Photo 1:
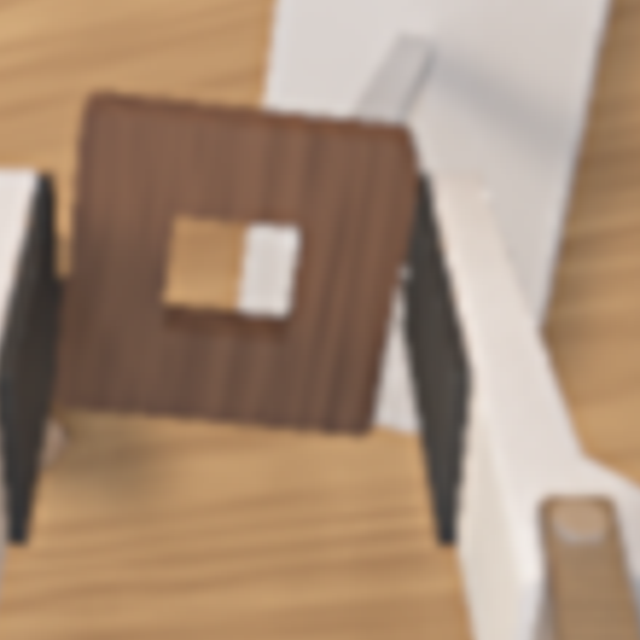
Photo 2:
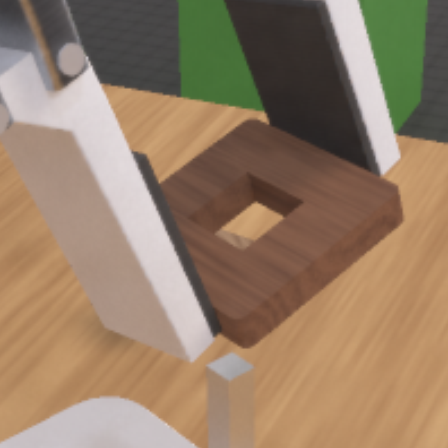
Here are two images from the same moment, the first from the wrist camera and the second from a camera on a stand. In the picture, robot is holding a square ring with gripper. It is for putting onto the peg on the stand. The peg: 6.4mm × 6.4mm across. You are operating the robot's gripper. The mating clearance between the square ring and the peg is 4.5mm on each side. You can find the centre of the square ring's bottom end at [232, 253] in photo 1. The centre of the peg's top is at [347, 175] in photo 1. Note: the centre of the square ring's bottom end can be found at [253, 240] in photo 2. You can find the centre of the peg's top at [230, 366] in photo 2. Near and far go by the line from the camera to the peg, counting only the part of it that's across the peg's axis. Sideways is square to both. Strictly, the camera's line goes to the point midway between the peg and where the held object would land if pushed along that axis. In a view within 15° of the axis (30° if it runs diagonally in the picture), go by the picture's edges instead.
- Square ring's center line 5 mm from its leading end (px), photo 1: [232, 272]
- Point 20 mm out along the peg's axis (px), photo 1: [315, 235]
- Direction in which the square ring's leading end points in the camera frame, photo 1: [0.00, -0.34, 0.94]
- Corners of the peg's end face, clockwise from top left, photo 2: [206, 365], [232, 352], [254, 367], [228, 380]
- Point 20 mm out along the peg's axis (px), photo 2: [229, 274]
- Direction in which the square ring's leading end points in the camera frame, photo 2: [0.25, 0.74, 0.63]
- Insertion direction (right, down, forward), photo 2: [0.03, 0.87, 0.50]
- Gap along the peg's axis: 21.5 mm
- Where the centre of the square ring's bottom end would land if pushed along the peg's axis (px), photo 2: [253, 336]
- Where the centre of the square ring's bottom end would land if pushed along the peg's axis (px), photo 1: [275, 189]

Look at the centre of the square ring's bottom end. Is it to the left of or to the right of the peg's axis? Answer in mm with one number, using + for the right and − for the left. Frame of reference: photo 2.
4.5

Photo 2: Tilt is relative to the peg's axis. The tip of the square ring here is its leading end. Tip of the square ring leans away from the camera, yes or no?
Yes

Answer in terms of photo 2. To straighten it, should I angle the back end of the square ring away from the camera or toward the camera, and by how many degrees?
Away from the camera, 11 degrees

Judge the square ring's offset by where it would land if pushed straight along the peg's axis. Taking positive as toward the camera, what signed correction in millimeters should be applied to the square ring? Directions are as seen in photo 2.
+9.7 mm

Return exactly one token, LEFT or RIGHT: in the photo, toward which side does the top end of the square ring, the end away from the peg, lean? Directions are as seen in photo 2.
LEFT

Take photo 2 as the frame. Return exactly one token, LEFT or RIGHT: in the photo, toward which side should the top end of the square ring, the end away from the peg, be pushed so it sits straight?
RIGHT

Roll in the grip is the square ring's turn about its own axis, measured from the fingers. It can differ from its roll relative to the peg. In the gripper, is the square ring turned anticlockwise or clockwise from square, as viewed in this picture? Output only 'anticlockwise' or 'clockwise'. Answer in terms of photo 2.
clockwise

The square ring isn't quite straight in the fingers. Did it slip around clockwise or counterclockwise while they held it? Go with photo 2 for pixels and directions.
It slipped around clockwise, 7 degrees.

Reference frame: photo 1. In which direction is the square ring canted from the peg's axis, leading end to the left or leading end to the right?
Left

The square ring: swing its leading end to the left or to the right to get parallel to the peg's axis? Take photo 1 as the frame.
Right
